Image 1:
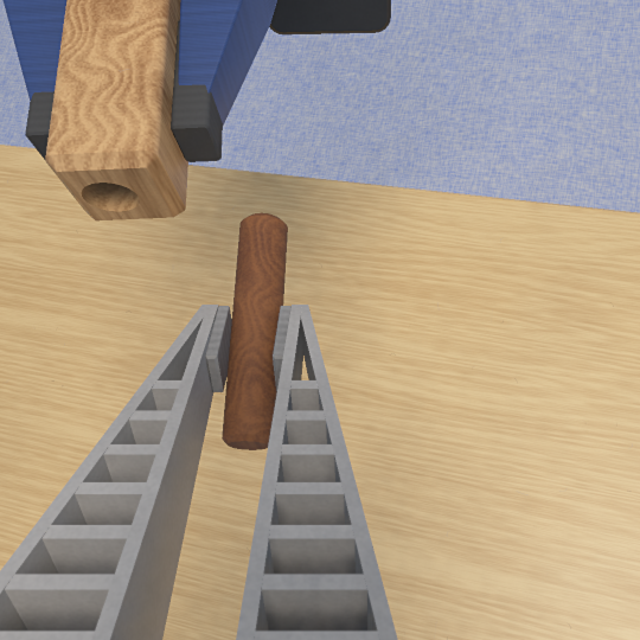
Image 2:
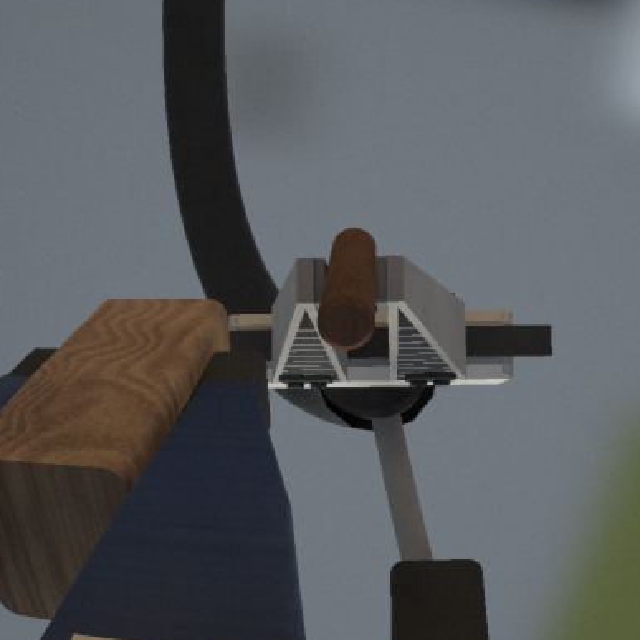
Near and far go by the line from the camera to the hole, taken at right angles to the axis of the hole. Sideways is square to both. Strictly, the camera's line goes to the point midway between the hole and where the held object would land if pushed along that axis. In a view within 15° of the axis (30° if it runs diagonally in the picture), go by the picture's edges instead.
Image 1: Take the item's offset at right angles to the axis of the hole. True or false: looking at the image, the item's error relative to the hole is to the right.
True
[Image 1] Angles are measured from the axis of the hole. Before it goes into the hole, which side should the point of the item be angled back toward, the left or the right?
It should be angled back toward the left.
